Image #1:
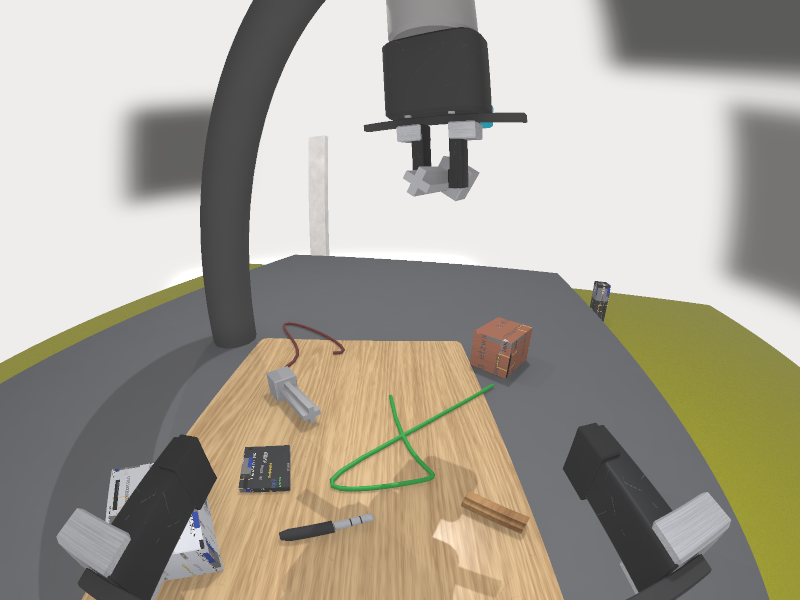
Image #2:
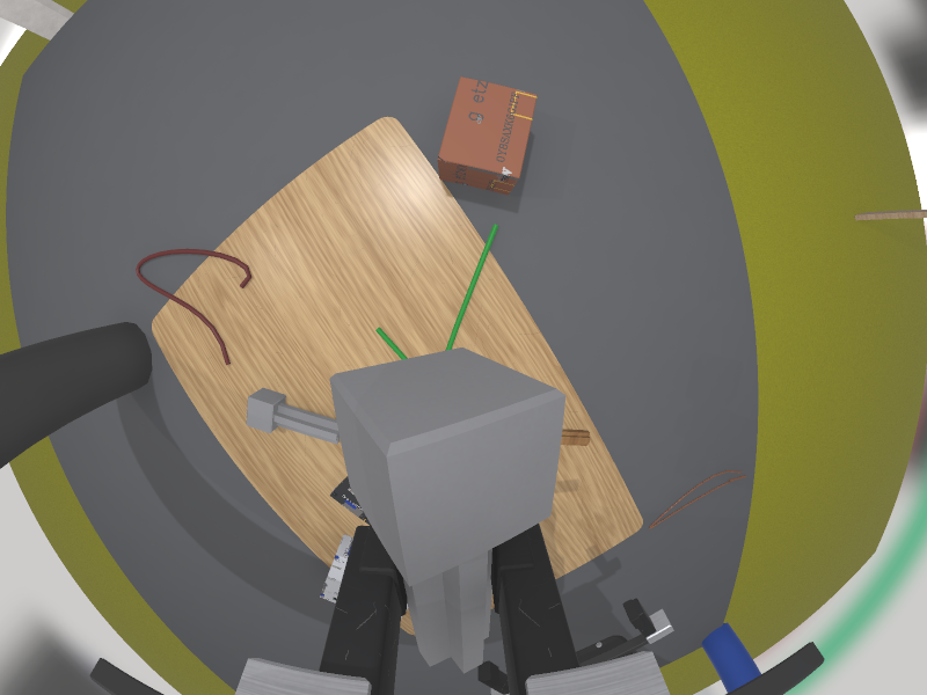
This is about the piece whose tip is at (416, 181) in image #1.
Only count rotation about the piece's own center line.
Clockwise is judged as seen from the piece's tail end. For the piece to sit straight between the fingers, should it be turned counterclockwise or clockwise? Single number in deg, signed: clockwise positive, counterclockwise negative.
30.4
